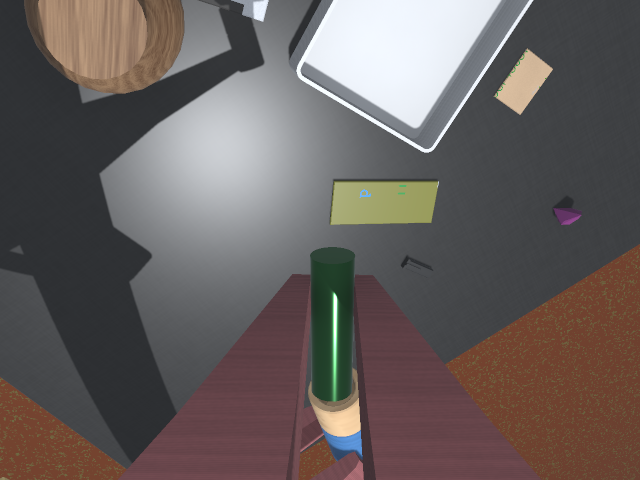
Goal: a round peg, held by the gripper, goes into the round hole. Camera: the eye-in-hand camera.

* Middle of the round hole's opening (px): (335, 387)
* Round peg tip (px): (331, 388)
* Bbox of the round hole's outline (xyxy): [316, 370, 355, 405]
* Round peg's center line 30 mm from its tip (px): (332, 289)
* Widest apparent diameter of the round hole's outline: 40 px
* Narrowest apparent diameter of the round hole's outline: 33 px
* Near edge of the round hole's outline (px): (341, 403)
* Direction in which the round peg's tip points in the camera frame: [0.00, 0.93, 0.36]
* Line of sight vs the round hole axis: 35°
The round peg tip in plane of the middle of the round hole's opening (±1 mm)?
No
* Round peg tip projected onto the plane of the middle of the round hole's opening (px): (336, 401)
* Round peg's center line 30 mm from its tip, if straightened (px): (306, 319)
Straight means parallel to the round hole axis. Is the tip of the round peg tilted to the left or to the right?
The tip is tilted to the left.
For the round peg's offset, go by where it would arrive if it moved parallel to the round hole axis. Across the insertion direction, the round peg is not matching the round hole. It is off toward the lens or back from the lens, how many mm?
Toward the lens, 4 mm.
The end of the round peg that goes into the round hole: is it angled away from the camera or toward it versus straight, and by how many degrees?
Toward the camera, 18°
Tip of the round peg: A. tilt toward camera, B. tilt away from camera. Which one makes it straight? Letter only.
B
